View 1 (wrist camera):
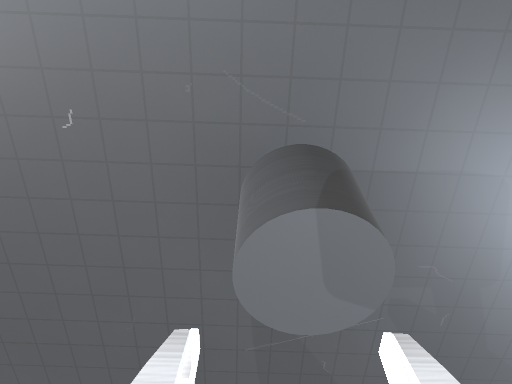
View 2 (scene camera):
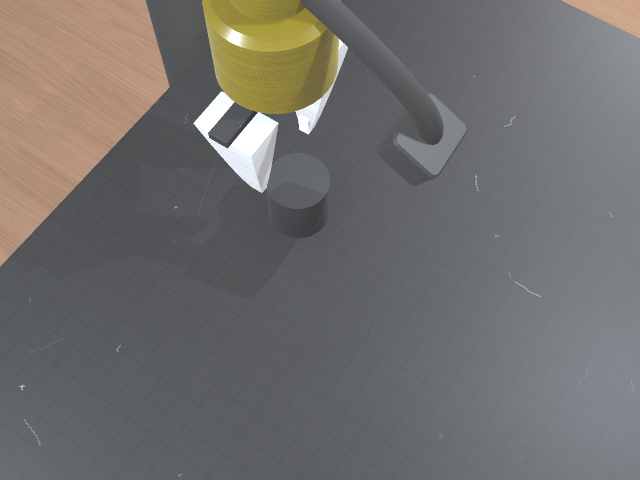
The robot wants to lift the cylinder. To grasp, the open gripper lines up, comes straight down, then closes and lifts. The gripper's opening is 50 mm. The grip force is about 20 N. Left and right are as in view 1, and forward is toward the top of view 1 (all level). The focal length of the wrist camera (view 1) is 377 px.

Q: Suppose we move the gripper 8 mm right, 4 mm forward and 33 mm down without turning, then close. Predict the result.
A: It's held firmly, and lifts cleanly.

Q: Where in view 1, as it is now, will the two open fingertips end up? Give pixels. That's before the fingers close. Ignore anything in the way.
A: (234, 255) and (377, 258)

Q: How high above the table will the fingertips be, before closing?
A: 20 mm

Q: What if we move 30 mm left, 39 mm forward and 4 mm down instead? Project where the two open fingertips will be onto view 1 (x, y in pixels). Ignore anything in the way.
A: (67, 206) and (276, 210)

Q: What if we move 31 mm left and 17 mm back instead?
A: (98, 377) and (266, 380)

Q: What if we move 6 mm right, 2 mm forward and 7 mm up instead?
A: (219, 353) and (413, 357)
